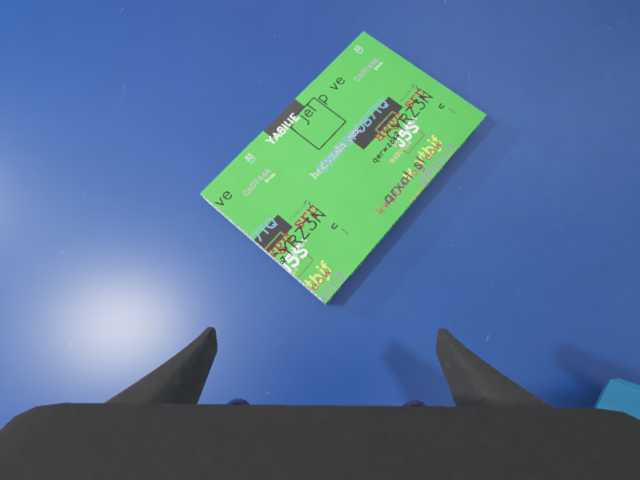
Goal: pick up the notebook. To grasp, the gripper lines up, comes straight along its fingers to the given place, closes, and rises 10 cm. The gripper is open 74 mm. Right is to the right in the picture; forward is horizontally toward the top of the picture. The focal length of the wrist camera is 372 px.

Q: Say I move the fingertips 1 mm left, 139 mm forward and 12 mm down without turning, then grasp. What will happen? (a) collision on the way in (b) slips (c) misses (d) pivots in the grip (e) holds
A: c
